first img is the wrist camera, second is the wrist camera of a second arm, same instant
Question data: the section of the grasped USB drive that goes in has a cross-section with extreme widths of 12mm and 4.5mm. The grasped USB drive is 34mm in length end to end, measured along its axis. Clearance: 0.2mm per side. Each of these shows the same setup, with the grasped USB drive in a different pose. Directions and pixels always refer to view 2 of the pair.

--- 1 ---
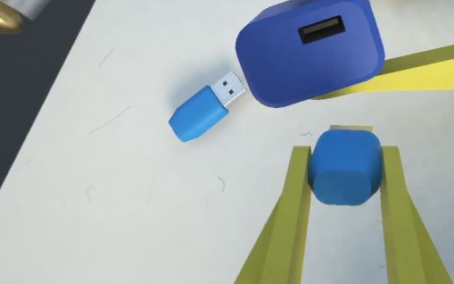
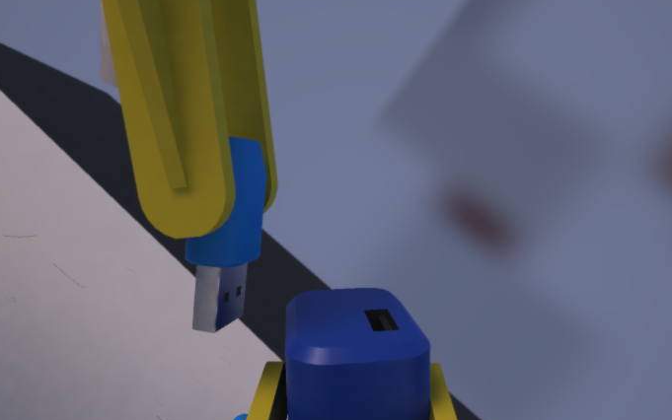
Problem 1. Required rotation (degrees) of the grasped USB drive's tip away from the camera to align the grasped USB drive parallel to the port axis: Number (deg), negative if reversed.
1

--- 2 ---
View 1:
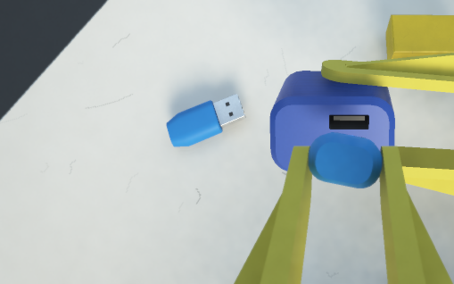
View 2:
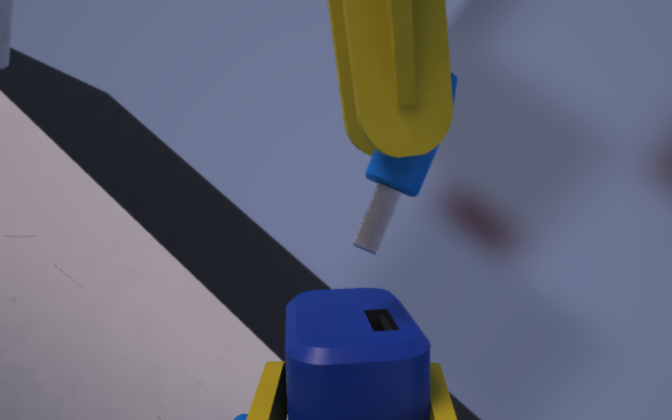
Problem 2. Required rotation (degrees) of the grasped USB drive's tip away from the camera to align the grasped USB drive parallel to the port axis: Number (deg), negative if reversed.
5

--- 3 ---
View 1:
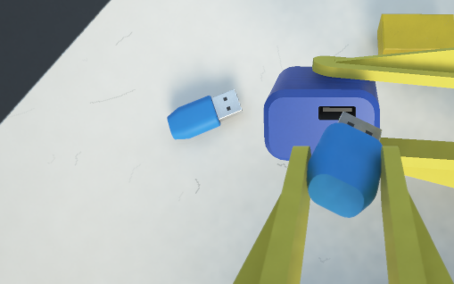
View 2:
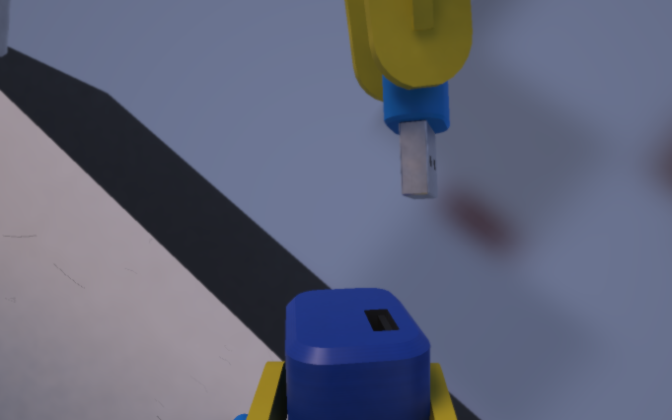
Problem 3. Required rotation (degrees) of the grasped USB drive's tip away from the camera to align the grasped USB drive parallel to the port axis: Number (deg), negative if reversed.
9
